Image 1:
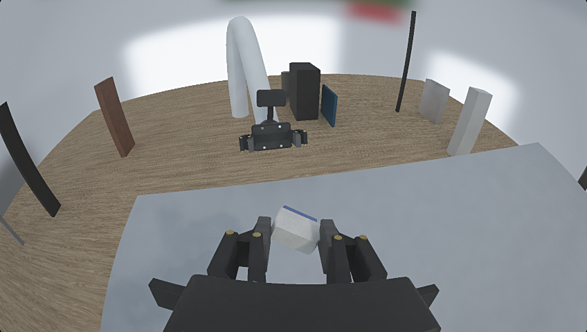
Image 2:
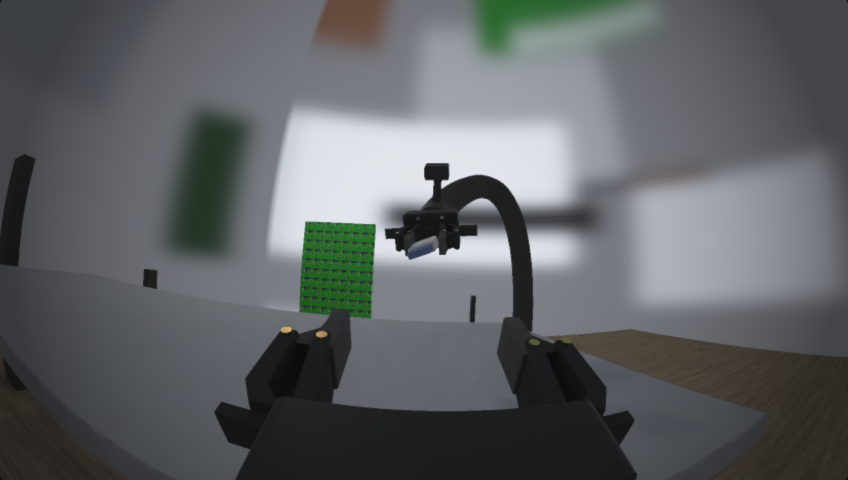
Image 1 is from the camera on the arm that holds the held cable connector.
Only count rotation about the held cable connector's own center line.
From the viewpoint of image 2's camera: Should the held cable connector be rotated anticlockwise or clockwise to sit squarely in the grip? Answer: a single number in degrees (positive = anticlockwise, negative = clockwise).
-20
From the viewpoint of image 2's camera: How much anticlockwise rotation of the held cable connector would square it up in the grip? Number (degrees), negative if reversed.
-20
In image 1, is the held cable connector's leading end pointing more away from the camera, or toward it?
away
